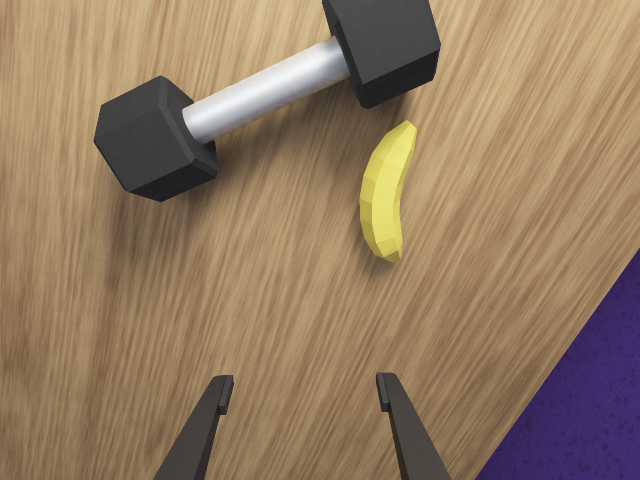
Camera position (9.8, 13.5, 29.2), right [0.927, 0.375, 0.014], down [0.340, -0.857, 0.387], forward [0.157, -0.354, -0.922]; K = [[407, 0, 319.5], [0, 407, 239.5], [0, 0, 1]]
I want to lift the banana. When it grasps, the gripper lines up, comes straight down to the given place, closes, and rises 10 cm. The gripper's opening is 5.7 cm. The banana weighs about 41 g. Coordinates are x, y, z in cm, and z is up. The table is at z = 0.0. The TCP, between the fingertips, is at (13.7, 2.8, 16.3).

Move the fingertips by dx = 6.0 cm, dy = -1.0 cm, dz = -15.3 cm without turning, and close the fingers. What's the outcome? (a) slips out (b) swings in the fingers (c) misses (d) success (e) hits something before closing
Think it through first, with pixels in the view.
Open fingertips: (339, 273) and (412, 272)
Their height above the table: 1.0 cm
Way in: clear.
Between the pads: nothing. They close 0.7 cm to the side of it.
Answer: c
